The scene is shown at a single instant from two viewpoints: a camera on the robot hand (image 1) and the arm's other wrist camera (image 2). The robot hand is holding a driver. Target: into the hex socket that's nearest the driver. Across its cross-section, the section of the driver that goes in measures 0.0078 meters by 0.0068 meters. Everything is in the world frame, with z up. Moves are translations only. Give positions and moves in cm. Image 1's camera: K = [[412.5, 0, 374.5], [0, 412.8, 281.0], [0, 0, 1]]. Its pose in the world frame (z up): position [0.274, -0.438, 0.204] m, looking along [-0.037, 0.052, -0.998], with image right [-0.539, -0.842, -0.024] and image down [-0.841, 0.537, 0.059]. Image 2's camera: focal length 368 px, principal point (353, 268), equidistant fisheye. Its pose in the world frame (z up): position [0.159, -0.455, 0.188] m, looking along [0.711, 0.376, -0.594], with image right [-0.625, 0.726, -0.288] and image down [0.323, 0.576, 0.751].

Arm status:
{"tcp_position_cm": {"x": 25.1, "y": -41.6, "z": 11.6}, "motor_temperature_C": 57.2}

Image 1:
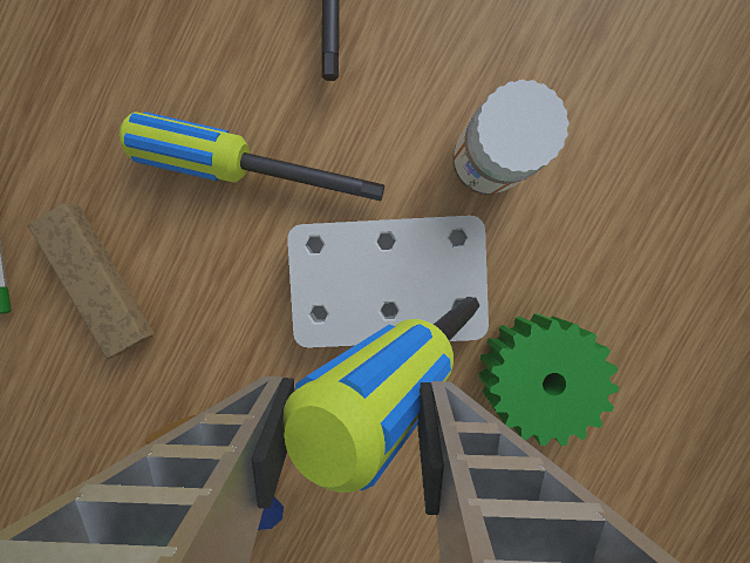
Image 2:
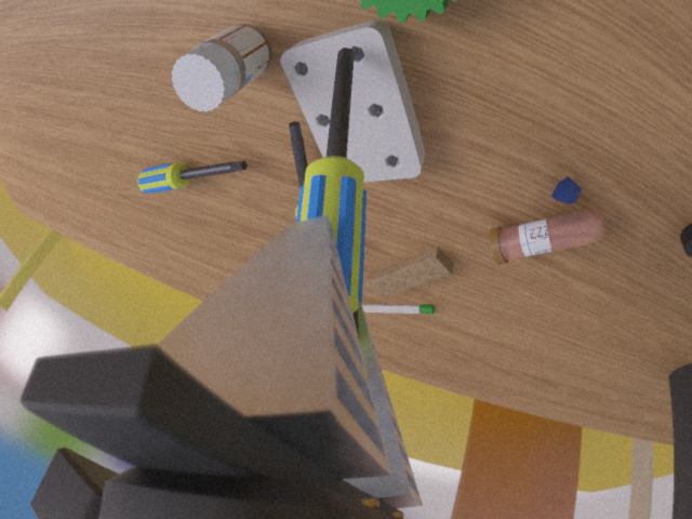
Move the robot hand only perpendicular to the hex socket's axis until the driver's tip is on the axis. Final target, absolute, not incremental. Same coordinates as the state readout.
{"x": 25.1, "y": -41.2, "z": 11.6}
